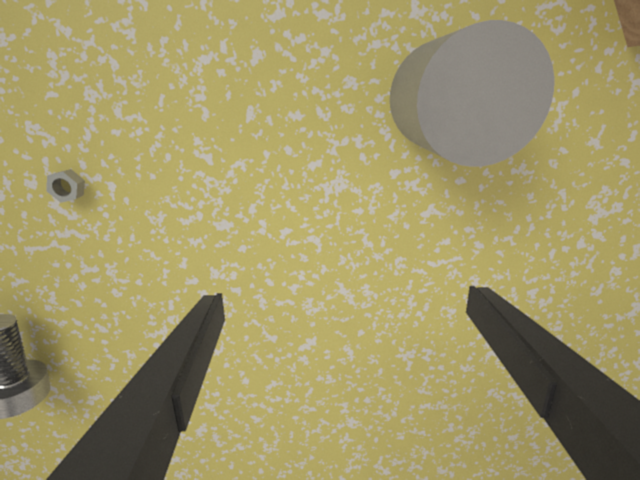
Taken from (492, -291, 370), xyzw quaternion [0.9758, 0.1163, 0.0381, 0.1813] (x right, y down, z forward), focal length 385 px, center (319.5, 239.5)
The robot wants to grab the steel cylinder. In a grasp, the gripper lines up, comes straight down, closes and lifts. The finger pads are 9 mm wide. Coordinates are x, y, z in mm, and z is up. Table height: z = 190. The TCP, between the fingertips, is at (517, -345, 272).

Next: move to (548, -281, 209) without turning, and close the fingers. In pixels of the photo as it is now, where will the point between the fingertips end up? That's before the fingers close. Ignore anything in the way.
(448, 100)

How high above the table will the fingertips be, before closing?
19 mm

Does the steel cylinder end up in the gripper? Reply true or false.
true

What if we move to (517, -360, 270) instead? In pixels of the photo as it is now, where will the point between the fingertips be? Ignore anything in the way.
(332, 340)

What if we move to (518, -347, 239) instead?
(338, 261)

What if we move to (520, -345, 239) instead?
(346, 258)

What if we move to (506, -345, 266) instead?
(309, 284)

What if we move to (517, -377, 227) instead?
(316, 311)

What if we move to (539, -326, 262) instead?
(426, 247)

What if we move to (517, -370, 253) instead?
(323, 333)

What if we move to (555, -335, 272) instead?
(480, 299)
